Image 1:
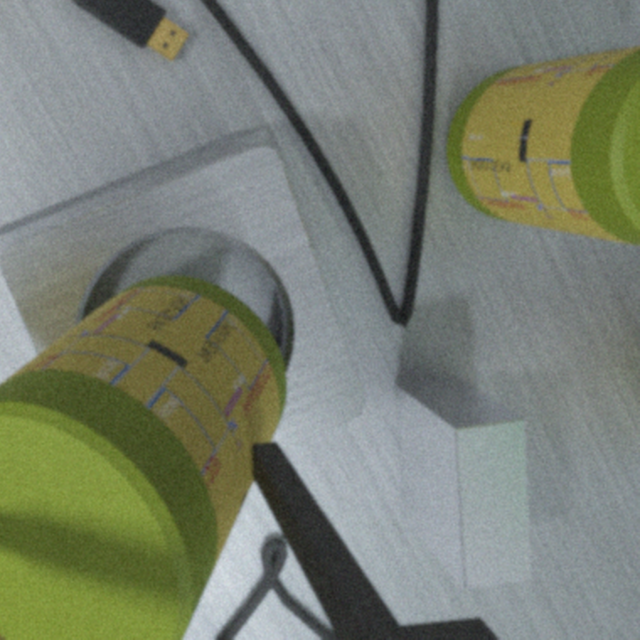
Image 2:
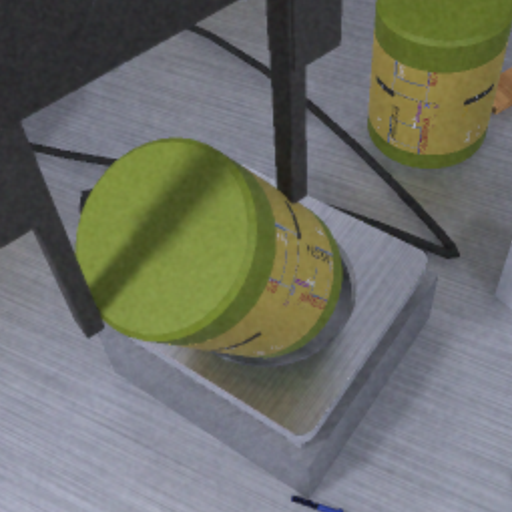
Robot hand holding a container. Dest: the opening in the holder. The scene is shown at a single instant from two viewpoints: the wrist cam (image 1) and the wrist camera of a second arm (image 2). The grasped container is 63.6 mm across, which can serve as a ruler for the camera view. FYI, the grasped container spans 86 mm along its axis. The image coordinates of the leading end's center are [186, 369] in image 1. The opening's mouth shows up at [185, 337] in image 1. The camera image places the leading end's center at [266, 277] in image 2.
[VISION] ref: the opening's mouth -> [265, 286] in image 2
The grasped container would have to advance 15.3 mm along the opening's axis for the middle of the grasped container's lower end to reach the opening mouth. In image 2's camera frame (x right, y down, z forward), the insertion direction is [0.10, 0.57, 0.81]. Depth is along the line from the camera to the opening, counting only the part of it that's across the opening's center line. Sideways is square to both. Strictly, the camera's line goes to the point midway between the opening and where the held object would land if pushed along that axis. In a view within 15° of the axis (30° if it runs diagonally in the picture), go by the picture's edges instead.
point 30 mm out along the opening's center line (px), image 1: [203, 367]
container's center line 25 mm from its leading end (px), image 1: [156, 406]
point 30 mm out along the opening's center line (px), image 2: [261, 243]
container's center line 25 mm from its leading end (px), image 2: [240, 267]
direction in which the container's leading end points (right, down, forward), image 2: [0.43, 0.17, 0.88]
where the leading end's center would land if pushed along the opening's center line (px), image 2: [268, 298]
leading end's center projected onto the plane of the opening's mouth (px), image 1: [178, 353]
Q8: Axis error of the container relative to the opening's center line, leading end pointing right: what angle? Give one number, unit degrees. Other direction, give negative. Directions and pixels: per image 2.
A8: 22
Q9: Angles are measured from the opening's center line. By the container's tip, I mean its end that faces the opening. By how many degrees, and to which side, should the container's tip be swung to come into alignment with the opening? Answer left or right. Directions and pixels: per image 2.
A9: 22 degrees, left
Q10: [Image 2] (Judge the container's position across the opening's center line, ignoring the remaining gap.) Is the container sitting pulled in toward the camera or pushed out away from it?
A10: Pulled in toward the camera, 6.1 mm.
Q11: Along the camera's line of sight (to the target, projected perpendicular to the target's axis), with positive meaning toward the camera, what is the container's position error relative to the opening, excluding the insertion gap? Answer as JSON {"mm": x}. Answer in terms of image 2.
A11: {"mm": 6.1}
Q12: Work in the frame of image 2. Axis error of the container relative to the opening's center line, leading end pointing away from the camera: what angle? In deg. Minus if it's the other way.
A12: 22
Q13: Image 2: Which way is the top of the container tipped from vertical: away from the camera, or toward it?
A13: toward
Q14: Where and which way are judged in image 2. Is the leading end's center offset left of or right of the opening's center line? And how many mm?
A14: right, 0.8 mm
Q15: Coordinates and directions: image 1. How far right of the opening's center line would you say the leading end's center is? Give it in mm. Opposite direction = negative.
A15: -4.8
